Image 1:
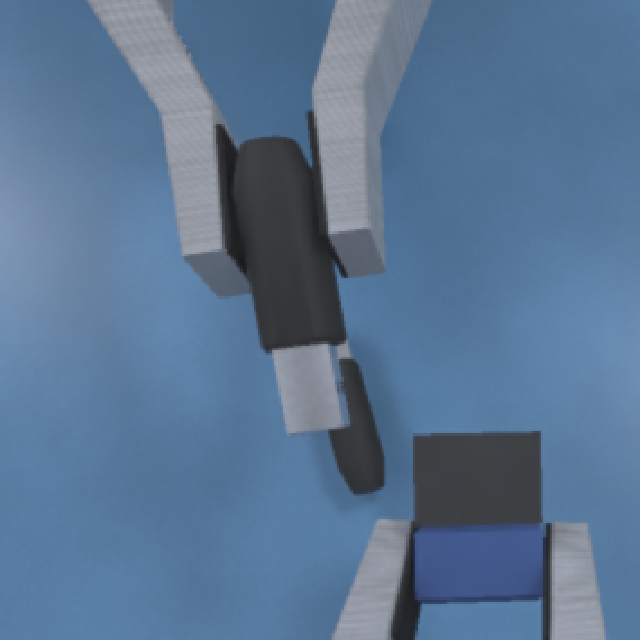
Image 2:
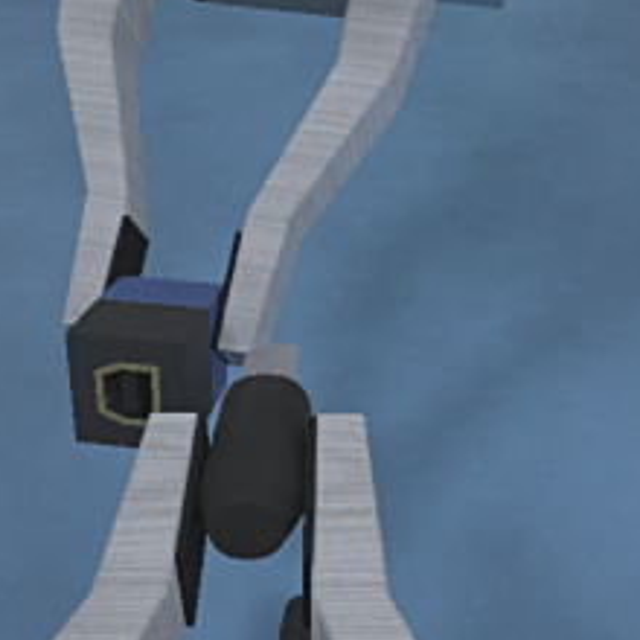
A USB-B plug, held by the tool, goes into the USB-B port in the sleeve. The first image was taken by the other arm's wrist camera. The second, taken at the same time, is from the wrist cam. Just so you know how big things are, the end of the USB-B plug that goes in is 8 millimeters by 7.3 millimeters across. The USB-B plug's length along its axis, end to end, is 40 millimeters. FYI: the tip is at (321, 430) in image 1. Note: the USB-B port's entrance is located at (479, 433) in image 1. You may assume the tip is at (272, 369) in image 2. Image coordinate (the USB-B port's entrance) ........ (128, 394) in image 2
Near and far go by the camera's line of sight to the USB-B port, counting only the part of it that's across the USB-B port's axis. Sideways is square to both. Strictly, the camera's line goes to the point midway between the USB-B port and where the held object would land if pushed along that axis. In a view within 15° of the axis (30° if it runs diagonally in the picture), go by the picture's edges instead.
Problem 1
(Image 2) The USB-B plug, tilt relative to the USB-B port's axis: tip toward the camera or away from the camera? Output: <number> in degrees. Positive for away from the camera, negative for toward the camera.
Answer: 7

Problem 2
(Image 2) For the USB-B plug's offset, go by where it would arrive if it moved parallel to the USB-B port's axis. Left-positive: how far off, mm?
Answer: -16 mm

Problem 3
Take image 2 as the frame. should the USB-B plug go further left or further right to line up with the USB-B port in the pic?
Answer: further left

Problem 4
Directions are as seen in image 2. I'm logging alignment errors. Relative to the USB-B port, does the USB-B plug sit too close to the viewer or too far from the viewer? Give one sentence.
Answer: It sits too close to the viewer.

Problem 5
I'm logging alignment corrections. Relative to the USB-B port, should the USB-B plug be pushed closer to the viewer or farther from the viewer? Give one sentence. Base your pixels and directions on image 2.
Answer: It should be pushed farther from the viewer.

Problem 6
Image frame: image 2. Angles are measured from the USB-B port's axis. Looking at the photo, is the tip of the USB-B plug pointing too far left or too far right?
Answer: It's pointing too far left.

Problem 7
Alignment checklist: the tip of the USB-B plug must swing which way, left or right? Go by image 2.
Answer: right
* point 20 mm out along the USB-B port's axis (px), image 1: (476, 304)
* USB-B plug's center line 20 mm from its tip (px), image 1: (295, 291)
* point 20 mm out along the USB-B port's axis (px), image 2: (74, 467)
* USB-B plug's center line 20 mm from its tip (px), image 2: (261, 436)
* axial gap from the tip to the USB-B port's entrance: 1 mm
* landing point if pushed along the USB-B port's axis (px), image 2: (273, 366)
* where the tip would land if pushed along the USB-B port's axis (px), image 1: (321, 436)
